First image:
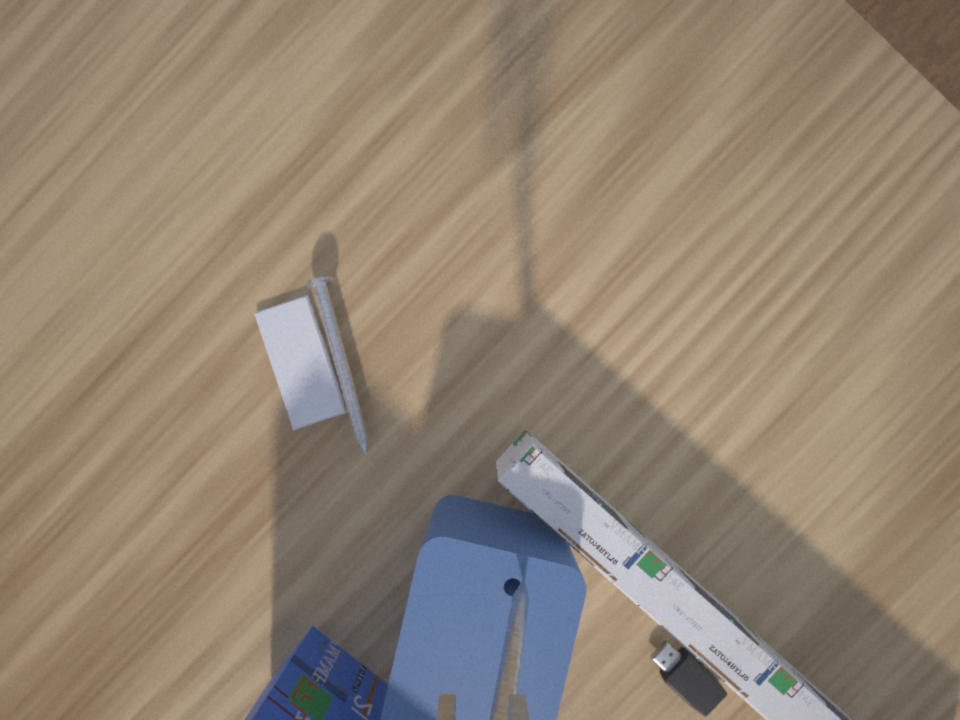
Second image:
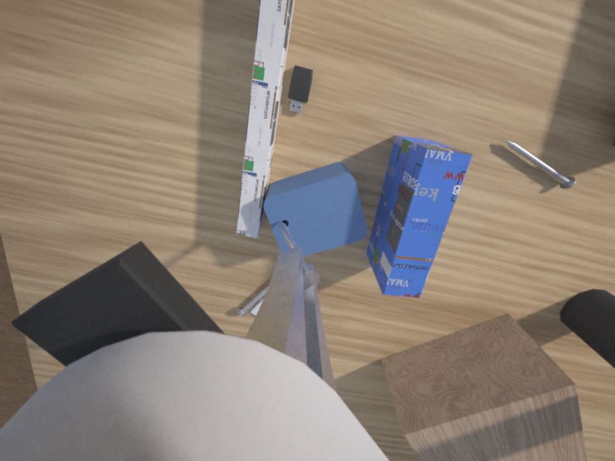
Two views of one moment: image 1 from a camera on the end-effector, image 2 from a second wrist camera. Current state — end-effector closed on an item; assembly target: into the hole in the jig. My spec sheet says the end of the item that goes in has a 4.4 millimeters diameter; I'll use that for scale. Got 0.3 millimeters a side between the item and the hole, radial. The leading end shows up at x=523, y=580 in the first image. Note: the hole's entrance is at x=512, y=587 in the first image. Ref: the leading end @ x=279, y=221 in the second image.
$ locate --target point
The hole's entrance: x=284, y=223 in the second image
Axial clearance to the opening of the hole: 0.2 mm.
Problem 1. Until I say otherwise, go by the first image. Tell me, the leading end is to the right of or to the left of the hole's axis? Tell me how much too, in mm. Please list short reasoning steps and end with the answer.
Leading end at x=523, y=580, hole at x=512, y=587
Gap along the axis ≈ 0.2 mm
Pushed straight in, it lands at x=523, y=580
Its miss has a component of 11.9 px right
Scale that way ≈ 3.71 px/mm
Offset = 11.9 / 3.71 = 3.2 mm
So: right, 3.2 mm
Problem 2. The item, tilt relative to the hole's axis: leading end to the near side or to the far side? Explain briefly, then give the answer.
If it were straight, the item would be seen about 28° from end-on
It's seen about 40° from end-on
Its rear end leans 40 - 28 = 12° to the far side, so its leading end points to the near side
So: near side
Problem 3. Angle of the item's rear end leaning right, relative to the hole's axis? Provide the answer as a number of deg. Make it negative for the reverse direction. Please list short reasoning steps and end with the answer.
Leading end at x=523, y=580
30 mm back along its center line: x=506, y=684
If it were straight, that would be at x=536, y=657
The difference has a component of 33.2 px left
At about 4.93 px/mm, that's 33.2 / 4.93 = 6.7 mm
Its rear end leans asin(6.7 / 30) = 13° that way, so its leading end points right
So: -13
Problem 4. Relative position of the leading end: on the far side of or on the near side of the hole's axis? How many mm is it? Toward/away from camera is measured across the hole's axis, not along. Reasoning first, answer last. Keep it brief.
The first image: leading end at x=523, y=580, hole at x=512, y=587
The second image: leading end at x=279, y=221, hole at x=284, y=223
Let g be the gap along the axis, d the offset away from the first image's camera, and s the offset to the right in the first image
s ≈ 3.2 mm
In the first image it looks -1.3 mm out along the axis: 0.47 g + 0.88 d - 0.02 s = -1.3
In the second image it looks -0.8 mm out along the axis: 0.41 g - 0.68 d - 0.61 s = -0.8
Solving: g = 0.3 mm, d = -1.5 mm
So: near side, 1.5 mm
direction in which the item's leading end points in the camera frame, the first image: [0.21, -0.23, 0.95]
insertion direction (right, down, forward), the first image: [0.01, -0.01, 1.00]
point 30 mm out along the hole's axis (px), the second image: x=281, y=245
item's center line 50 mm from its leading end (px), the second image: x=302, y=265
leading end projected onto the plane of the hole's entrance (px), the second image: x=279, y=221
